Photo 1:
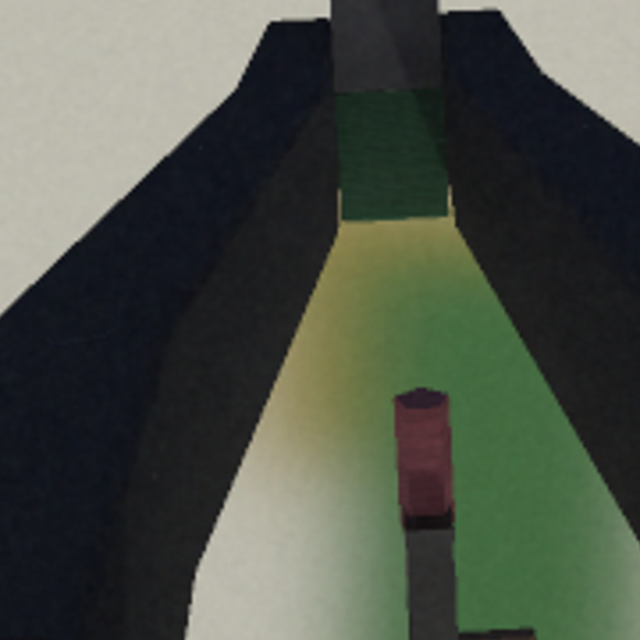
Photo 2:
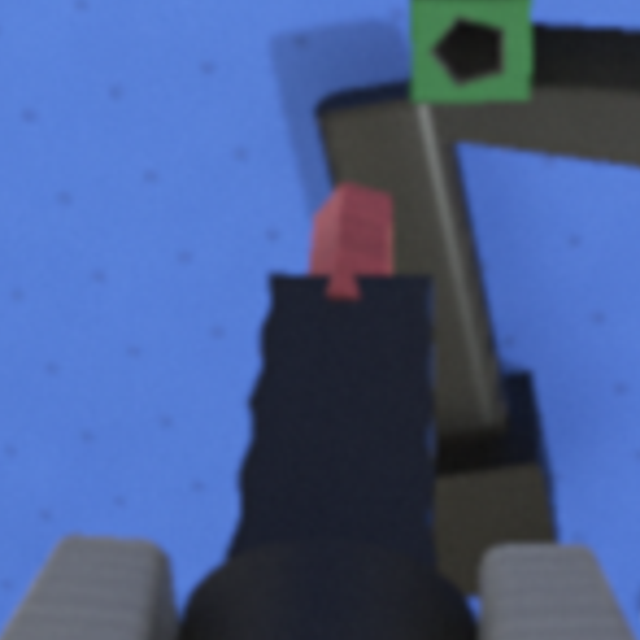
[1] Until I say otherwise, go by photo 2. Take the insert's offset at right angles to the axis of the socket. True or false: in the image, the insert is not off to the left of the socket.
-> False
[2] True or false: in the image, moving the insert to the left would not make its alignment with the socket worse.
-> False
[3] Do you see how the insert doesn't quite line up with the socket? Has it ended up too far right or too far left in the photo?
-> It's ended up too far left.
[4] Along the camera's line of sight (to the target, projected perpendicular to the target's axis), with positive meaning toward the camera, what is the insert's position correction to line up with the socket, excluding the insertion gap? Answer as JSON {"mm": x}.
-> {"mm": 2}
